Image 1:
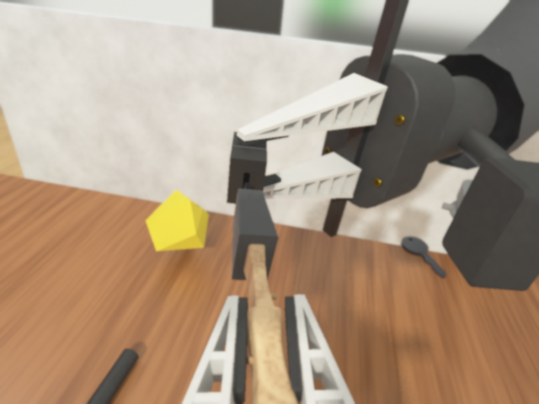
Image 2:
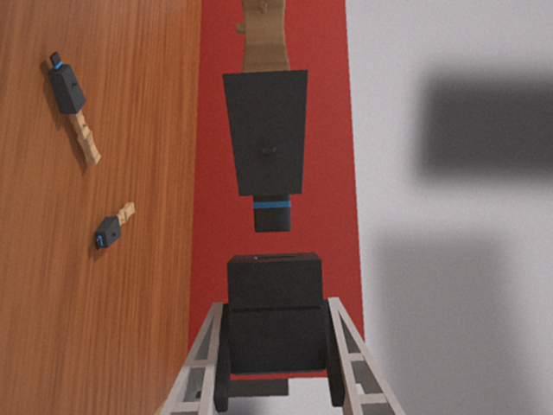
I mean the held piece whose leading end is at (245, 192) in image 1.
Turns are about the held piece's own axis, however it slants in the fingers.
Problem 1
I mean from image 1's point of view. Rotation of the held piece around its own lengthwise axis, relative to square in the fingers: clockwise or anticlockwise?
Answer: clockwise

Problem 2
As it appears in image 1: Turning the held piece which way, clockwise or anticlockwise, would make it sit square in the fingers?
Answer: anticlockwise

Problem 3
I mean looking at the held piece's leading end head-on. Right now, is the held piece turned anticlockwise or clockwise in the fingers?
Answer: anticlockwise

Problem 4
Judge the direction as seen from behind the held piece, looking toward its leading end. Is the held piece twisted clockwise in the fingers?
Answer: yes
